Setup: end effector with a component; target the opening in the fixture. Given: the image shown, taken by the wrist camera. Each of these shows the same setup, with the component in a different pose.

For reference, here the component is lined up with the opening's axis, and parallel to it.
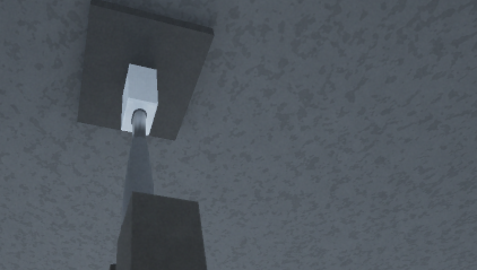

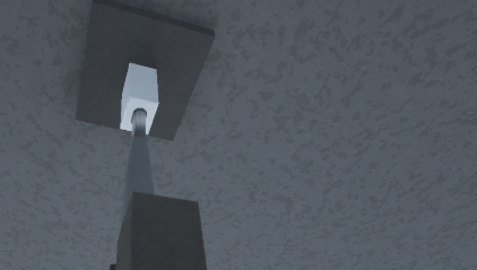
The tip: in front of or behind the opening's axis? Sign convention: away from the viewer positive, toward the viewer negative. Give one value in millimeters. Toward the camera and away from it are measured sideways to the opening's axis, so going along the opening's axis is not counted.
0.2
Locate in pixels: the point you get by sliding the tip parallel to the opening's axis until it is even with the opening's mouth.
(138, 118)

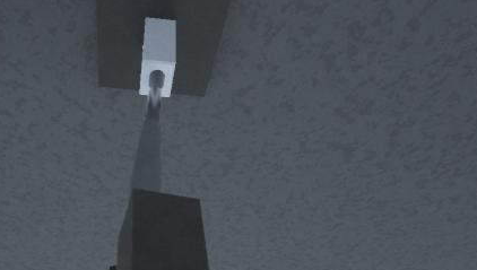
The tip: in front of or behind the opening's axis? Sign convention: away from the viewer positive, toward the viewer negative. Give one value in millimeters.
2.0
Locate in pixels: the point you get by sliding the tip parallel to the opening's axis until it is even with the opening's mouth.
(154, 88)

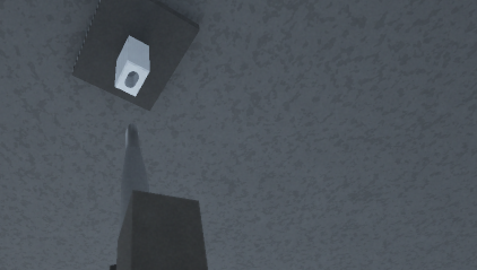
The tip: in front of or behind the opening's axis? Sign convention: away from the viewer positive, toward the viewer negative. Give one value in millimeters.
-1.3
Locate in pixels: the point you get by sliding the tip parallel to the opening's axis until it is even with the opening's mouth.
(133, 75)

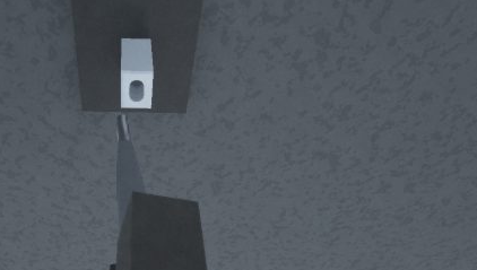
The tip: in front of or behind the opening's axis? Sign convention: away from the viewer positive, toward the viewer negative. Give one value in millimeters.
7.0
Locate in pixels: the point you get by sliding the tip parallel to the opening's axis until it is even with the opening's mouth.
(122, 119)

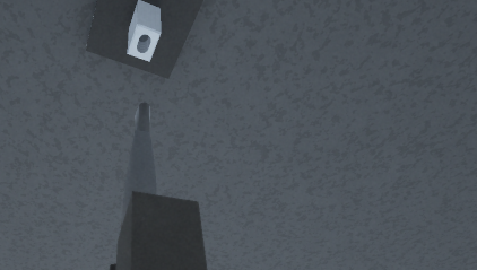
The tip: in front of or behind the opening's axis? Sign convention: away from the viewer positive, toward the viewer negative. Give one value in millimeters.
0.1
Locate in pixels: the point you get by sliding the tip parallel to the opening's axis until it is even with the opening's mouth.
(143, 44)

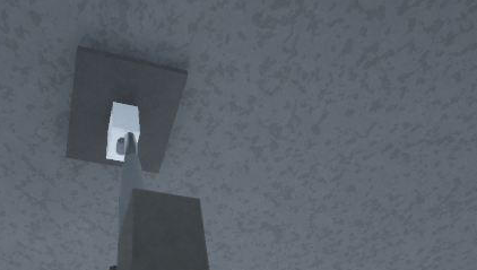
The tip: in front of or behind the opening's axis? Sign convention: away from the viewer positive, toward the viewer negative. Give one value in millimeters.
-2.4
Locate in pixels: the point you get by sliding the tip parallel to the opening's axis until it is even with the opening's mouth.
(130, 137)

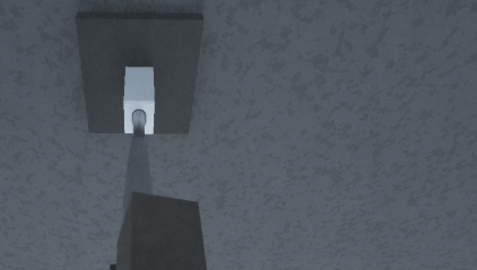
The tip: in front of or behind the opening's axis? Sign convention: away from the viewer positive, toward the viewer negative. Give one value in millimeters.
-0.2
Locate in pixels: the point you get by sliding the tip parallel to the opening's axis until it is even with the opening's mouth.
(138, 118)
